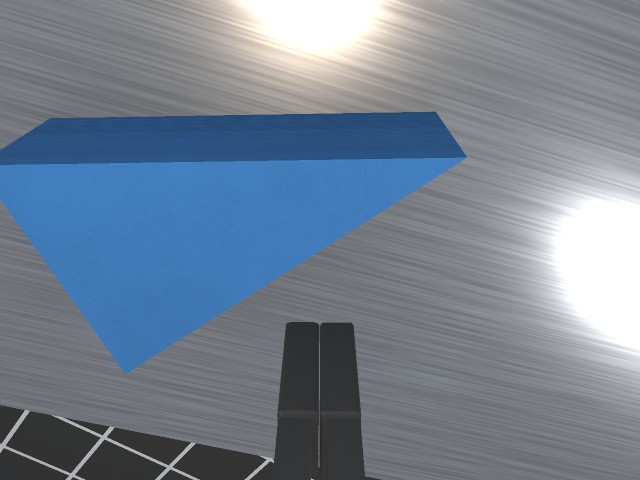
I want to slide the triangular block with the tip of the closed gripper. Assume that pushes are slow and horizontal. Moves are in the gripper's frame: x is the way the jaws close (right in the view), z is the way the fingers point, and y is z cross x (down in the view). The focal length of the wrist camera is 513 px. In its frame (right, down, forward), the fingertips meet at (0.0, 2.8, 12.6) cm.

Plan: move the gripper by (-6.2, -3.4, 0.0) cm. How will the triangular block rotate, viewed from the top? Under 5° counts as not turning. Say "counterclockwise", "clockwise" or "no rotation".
clockwise

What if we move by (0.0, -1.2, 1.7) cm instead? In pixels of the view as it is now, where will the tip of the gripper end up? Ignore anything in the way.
(320, 272)

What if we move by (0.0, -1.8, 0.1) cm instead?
(319, 287)

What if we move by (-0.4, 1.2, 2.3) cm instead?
(307, 328)

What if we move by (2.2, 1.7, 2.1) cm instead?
(394, 347)
